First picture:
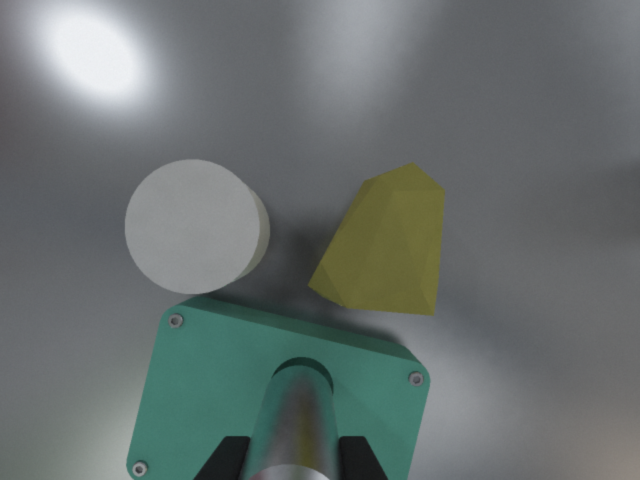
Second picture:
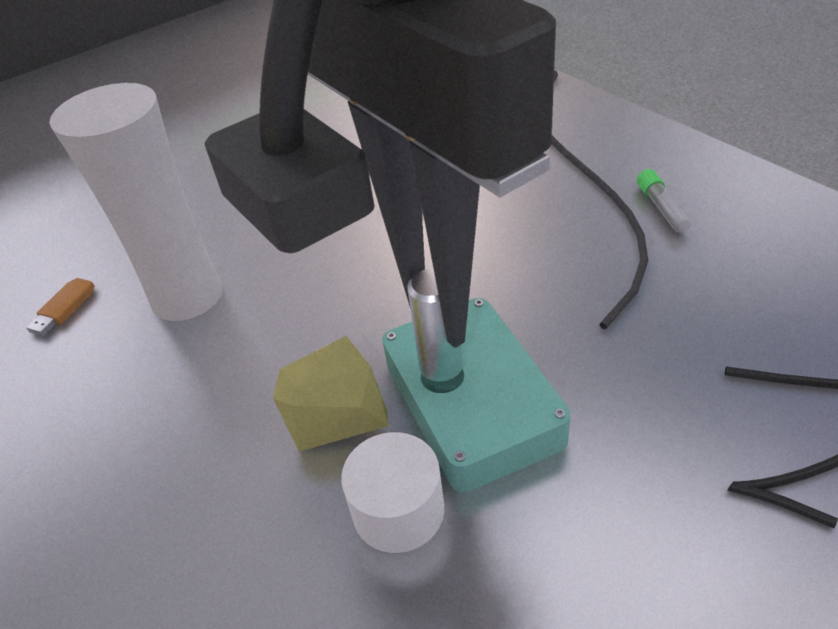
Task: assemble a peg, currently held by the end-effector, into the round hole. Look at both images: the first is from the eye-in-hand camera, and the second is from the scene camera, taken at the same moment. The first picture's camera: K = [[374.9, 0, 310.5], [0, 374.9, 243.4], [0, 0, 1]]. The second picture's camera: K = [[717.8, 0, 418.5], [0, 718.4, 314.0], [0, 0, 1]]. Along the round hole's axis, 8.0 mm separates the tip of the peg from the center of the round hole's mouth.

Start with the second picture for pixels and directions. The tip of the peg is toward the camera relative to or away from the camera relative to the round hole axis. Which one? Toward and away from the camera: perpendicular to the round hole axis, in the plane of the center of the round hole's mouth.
Toward
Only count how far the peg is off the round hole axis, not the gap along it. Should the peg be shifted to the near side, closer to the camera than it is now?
No
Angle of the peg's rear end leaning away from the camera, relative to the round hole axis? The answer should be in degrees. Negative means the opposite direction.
0
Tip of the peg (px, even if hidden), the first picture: [298, 397]
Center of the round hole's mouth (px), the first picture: [301, 388]
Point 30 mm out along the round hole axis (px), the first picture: [298, 433]
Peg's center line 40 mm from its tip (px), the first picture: [292, 473]
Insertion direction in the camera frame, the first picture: [0.00, 0.00, 1.00]
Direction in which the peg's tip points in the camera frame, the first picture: [0.00, 0.00, 1.00]
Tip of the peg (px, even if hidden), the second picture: [441, 366]
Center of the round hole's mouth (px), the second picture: [442, 376]
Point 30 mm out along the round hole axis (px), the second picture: [437, 335]
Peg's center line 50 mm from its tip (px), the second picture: [433, 293]
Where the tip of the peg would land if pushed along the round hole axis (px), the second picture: [442, 377]
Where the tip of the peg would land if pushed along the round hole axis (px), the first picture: [299, 387]
